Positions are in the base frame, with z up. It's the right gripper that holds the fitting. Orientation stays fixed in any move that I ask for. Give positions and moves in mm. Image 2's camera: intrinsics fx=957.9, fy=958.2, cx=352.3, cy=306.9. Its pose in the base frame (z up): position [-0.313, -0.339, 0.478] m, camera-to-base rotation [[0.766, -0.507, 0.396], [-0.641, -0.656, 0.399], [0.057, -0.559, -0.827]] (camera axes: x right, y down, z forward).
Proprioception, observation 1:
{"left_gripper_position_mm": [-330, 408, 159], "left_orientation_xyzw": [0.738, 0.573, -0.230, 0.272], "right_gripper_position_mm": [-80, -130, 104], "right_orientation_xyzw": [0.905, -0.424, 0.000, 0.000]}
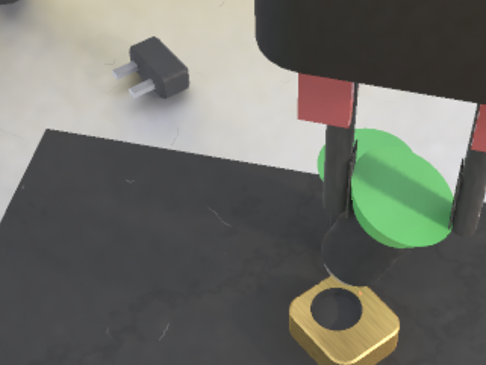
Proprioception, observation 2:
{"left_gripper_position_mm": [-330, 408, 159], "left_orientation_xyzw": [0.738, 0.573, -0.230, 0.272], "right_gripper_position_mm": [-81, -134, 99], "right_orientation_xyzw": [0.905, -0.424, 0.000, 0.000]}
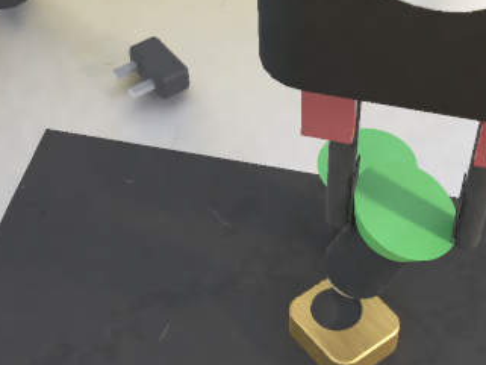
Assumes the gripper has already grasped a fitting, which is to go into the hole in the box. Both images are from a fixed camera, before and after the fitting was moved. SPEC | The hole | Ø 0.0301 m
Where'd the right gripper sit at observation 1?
[-80, -130, 104]
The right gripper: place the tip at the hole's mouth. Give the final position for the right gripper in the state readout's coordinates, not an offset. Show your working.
Now at [-81, -134, 99]
Move by [-7, 1, -28]
x: -81 - 7 = -88
y: -134 + 1 = -133
z: 99 - 28 = 71
So: [-88, -133, 71]
